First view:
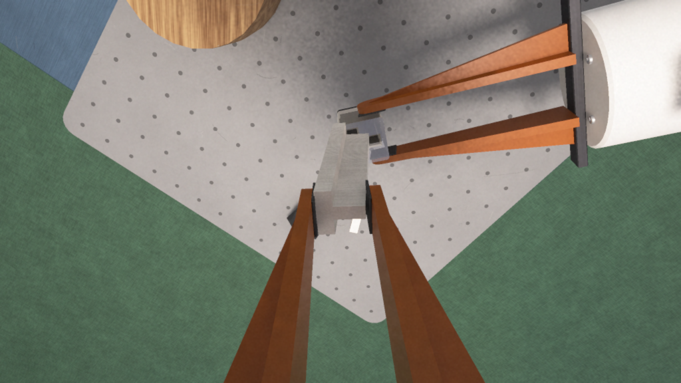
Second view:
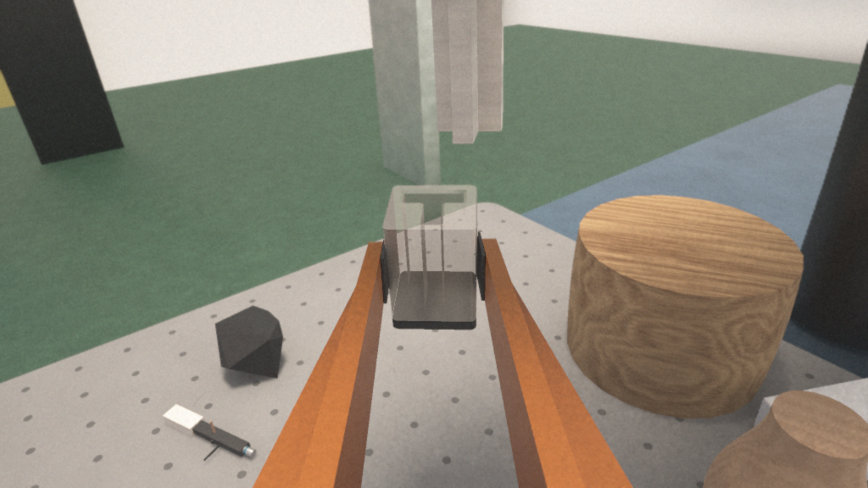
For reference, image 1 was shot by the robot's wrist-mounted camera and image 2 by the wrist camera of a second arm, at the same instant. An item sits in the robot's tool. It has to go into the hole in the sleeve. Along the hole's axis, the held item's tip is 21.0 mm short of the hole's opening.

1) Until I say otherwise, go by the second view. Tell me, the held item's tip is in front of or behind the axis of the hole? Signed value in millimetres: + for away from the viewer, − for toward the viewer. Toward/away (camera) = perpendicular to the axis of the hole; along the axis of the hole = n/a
+6.1
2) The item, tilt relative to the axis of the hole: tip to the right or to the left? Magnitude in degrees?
1.1° right
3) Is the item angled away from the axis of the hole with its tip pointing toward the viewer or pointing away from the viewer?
toward
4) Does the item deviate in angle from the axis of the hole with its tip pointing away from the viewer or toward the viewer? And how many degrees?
6.0° toward
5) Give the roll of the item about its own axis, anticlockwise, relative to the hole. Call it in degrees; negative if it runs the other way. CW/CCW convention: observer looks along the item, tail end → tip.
-7.6
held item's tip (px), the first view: (351, 139)
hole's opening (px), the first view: (364, 142)
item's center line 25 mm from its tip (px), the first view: (349, 156)
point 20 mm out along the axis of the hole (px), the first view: (366, 154)
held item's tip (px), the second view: (467, 133)
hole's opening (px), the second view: (432, 205)
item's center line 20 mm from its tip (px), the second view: (466, 64)
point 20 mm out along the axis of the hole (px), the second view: (429, 146)
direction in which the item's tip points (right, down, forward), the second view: [0.05, 0.89, 0.46]
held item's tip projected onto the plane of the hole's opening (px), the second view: (467, 195)
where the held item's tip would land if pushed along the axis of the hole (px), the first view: (350, 128)
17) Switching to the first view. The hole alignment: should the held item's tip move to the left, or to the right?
right
